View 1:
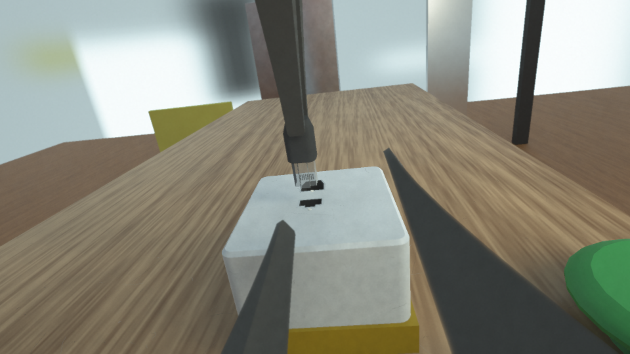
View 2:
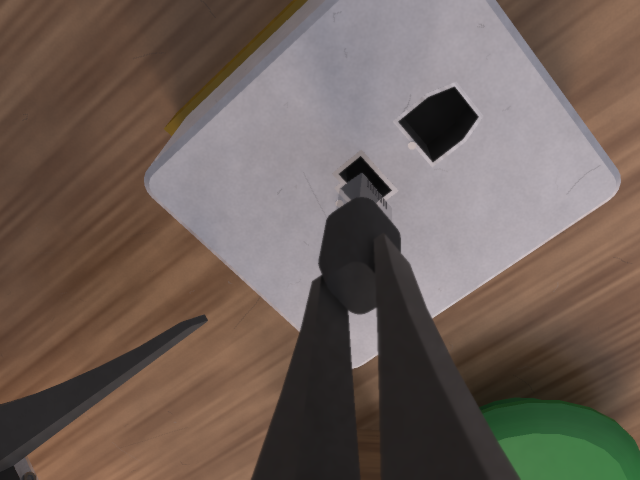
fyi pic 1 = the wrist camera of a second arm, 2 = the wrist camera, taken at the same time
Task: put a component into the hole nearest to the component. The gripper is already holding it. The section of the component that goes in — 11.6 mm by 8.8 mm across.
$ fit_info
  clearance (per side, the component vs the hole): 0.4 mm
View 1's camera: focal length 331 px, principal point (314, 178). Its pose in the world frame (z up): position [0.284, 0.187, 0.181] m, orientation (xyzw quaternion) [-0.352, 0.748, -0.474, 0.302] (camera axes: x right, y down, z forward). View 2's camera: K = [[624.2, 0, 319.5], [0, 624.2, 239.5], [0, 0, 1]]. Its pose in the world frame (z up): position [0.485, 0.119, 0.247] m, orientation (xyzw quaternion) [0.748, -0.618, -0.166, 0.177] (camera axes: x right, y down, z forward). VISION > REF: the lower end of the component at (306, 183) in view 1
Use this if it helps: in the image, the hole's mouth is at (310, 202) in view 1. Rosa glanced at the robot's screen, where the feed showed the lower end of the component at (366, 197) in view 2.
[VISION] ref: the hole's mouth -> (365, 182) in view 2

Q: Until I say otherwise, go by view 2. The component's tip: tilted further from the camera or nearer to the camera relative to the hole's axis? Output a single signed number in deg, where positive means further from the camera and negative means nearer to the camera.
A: -3
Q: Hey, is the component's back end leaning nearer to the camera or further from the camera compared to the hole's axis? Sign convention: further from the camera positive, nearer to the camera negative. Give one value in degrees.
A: 3
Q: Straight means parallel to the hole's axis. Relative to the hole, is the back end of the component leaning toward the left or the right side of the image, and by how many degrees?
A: Toward the left side, 5 degrees
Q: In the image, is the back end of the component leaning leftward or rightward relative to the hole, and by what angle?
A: Leftward, 5°
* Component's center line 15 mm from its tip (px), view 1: (302, 158)
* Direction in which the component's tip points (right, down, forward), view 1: [0.13, 0.88, 0.46]
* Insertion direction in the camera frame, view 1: [0.12, 0.92, 0.37]
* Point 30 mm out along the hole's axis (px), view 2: (370, 237)
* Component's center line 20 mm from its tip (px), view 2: (362, 242)
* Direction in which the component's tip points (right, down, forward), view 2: [0.10, -0.52, 0.85]
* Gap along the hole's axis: 11.3 mm
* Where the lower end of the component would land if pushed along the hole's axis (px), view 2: (364, 179)
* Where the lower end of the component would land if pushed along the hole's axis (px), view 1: (309, 202)
